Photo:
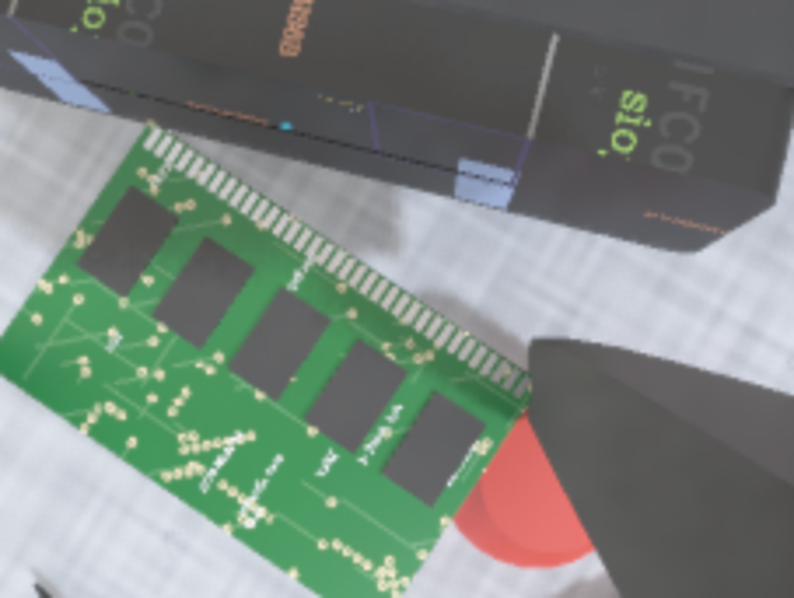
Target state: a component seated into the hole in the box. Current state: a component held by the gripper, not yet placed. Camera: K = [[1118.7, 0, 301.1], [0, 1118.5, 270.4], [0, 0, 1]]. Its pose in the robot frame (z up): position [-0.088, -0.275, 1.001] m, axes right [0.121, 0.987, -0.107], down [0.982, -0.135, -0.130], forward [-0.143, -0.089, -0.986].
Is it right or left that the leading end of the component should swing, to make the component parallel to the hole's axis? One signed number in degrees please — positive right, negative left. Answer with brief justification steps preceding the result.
Leading end at x=344, y=250
30 mm back along its center line: x=234, y=412
If it were straight, that would be at x=292, y=440
The difference has a component of 64.0 px left
At about 6.6 px/mm, that's 64.0 / 6.6 = 9.7 mm
Its tail end leans asin(9.7 / 30) = 19° that way, so its leading end points right
Final answer: -19
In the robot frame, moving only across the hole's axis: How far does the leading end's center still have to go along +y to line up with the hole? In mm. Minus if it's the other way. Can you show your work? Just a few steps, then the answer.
Move right ≈ -13.2 mm, along [0.37, 0.92, -0.14]
Move to the far side ≈ 7.7 mm, along [-0.05, -0.13, -0.99]
y: -13.2 × 0.92 + 7.7 × -0.13 = -13.1 mm
Final answer: -13.1
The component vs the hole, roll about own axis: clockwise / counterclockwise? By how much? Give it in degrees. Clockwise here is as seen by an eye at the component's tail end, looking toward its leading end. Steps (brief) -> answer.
Across its leading end, its midline runs from x=159, y=125 to x=533, y=377
Matched to the hole, that would run from x=163, y=131 to x=537, y=377
So it's rolled about 6° clockwise
Final answer: 6 degrees clockwise
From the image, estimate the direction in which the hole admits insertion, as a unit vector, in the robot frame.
[-0.93, 0.38, 0.00]
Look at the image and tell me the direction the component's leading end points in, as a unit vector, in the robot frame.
[-0.75, 0.66, 0.00]
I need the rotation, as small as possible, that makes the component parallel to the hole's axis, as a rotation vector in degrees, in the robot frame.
[0, 0, 19]
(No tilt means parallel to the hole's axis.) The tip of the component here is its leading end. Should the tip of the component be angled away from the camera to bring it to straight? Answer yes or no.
yes
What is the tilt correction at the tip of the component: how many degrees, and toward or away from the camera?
3° away from the camera
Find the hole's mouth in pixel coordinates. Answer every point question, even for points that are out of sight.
x=289, y=131
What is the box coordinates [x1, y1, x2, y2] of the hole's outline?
[85, 81, 504, 184]
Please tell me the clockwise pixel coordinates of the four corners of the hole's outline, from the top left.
x=85, y=81, x=504, y=181, x=503, y=184, x=88, y=84
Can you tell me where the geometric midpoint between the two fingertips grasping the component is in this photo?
x=261, y=376
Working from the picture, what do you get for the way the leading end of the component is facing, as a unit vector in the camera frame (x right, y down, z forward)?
[0.56, -0.83, 0.05]
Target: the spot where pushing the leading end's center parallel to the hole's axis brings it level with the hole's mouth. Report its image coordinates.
x=373, y=143
